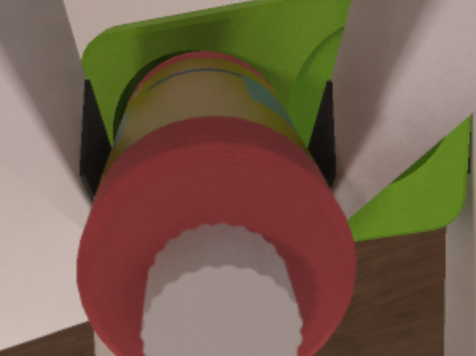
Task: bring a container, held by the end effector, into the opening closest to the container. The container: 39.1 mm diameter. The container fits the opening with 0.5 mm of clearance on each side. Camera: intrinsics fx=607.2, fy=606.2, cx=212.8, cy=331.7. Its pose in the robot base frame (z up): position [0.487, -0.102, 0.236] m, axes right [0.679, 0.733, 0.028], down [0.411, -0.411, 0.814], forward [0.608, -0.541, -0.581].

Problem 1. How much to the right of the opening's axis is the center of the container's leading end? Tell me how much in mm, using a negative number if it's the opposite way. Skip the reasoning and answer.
+2.5
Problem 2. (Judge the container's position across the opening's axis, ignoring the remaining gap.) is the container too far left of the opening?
no
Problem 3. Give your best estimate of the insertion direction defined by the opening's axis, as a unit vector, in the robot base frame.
[0.29, -0.23, -0.93]
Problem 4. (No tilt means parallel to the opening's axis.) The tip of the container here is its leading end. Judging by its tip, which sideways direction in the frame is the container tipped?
Left
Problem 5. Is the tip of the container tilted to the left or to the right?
The tip is tilted to the left.
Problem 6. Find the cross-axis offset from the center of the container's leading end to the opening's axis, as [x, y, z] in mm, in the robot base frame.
[-1.0, -2.5, 0.3]
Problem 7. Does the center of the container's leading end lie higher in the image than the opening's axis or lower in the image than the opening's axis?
higher
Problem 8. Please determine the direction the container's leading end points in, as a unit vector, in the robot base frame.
[0.26, -0.26, -0.93]
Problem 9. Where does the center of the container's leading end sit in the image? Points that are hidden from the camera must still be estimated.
[204, 137]
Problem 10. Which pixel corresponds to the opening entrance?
[194, 138]
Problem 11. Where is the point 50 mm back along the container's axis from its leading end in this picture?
[211, 217]
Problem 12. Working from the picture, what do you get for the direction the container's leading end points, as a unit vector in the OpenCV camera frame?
[-0.04, -0.55, 0.84]
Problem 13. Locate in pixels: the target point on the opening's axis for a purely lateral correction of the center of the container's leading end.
[193, 142]
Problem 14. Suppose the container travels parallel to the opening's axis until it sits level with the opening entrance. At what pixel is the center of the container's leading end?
[204, 134]
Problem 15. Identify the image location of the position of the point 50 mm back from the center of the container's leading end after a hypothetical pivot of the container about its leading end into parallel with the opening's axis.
[198, 216]
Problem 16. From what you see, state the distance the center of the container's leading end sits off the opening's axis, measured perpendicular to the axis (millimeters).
2.7 mm
